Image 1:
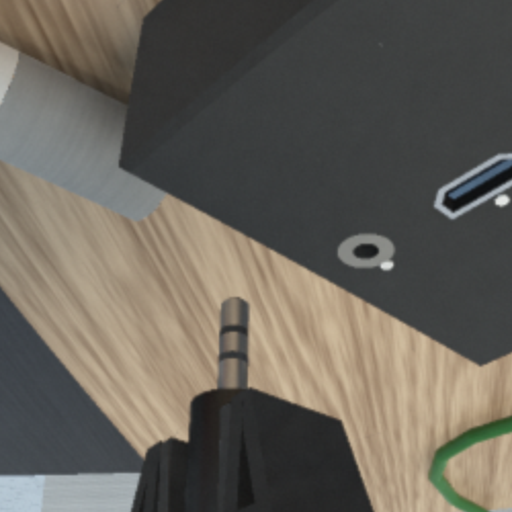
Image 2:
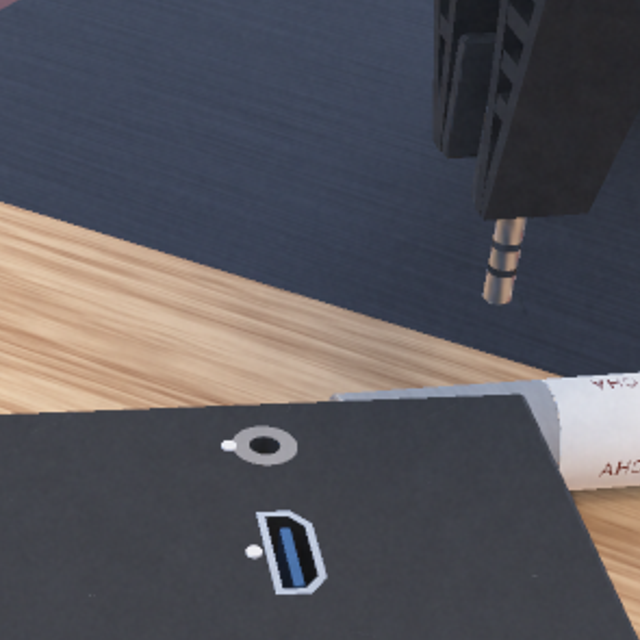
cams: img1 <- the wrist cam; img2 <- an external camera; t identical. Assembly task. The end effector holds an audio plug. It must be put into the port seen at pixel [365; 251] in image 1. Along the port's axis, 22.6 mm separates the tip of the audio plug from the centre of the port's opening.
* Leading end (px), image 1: [235, 302]
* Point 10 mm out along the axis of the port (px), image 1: [369, 304]
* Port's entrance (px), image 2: [264, 445]
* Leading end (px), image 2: [496, 300]
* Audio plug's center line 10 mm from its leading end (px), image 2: [509, 229]
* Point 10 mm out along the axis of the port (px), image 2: [270, 383]
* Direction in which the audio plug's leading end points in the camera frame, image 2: [0.01, 0.75, 0.66]
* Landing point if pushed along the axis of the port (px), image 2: [467, 445]
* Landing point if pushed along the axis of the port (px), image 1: [239, 164]
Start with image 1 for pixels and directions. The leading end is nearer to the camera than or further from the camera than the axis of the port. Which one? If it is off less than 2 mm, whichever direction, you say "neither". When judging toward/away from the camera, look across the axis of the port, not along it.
Nearer
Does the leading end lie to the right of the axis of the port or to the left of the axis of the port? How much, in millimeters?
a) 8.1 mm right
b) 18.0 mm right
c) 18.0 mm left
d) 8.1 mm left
c
